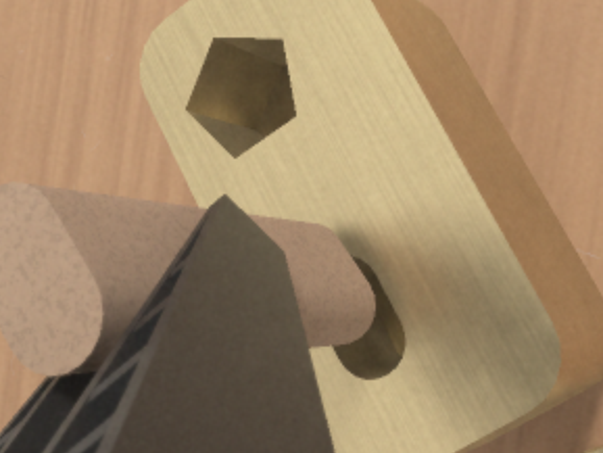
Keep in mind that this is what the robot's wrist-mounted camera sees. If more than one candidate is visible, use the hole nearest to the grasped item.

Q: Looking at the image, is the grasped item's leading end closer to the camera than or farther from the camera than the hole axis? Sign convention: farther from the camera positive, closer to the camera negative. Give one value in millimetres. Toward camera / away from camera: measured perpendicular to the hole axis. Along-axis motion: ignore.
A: 2.9
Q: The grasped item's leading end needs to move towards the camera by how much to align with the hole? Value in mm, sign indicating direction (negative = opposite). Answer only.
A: 2.9
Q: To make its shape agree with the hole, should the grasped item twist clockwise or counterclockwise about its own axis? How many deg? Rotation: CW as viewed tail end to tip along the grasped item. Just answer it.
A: Clockwise, 6.6°
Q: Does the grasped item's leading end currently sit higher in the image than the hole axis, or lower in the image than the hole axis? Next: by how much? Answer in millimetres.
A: Higher, 6.0 mm
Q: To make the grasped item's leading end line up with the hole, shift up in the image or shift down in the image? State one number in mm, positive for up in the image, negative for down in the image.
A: -6.0
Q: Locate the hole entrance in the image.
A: (357, 317)
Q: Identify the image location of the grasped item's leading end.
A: (324, 283)
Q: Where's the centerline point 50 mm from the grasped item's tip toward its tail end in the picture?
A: (158, 280)
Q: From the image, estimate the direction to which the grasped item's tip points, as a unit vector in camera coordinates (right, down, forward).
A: [0.39, 0.06, 0.92]
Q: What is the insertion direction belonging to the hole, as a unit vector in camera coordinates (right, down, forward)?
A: [0.39, 0.06, 0.92]
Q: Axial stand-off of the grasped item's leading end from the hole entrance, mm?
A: 7.0 mm
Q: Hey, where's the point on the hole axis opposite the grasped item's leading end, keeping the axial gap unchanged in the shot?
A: (340, 317)
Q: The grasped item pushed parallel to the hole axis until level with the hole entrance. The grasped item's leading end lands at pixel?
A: (341, 283)
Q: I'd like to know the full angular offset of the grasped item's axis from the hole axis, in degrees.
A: 0.0°
